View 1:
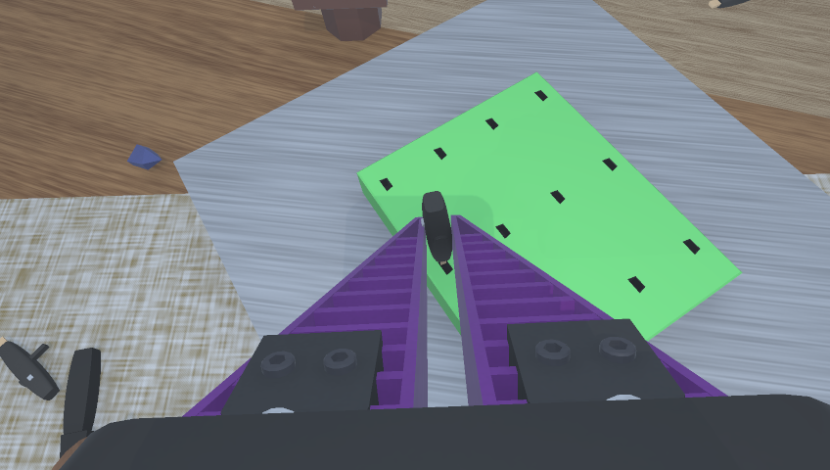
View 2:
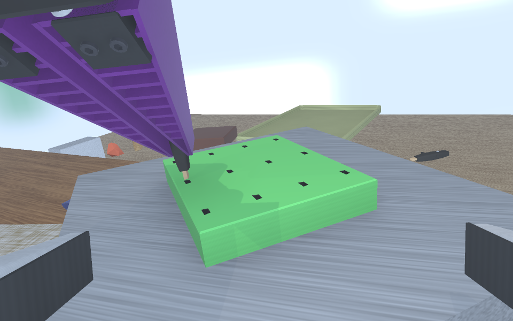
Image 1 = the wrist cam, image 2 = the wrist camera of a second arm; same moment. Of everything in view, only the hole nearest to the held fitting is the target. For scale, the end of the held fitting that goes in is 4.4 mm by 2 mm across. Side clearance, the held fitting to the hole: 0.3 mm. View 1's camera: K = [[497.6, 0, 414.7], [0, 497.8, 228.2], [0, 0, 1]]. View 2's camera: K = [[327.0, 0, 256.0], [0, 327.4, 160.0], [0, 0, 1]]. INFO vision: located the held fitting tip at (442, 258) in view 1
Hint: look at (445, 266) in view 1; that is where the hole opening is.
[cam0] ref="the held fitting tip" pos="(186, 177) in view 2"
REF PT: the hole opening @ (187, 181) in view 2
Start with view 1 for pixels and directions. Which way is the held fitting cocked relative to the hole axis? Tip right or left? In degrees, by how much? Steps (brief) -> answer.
Tip at (442, 258)
30 mm back along its center line: (436, 220)
If it were straight, that would be at (440, 217)
The difference has a component of 4.5 px left
At about 3.58 px/mm, that's 4.5 / 3.58 = 1.3 mm
Its top leans asin(1.3 / 30) = 2° that way, so its tip points right
=> right, 2°

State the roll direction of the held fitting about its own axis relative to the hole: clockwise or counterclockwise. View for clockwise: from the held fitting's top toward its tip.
clockwise

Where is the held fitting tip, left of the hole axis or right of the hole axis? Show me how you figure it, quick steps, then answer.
Tip at (442, 258), hole at (445, 266)
Gap along the axis ≈ 1.3 mm
Pushed straight in, it lands at (442, 260)
Its miss has a component of 3.1 px left
Scale that way ≈ 2.99 px/mm
Offset = 3.1 / 2.99 = 1.0 mm
=> left

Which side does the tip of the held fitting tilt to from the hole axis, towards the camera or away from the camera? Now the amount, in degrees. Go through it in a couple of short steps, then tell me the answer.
If it were straight, the held fitting would be seen about 22° from end-on
It's seen about 21° from end-on
Its top leans 22 - 21 = 1° towards the camera, so its tip points away from the camera
=> away, 1°

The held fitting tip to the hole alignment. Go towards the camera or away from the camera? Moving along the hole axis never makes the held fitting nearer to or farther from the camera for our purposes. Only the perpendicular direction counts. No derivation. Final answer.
towards
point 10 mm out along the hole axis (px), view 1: (445, 254)
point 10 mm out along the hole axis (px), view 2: (184, 163)
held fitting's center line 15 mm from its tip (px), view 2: (180, 151)
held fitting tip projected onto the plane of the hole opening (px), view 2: (187, 180)
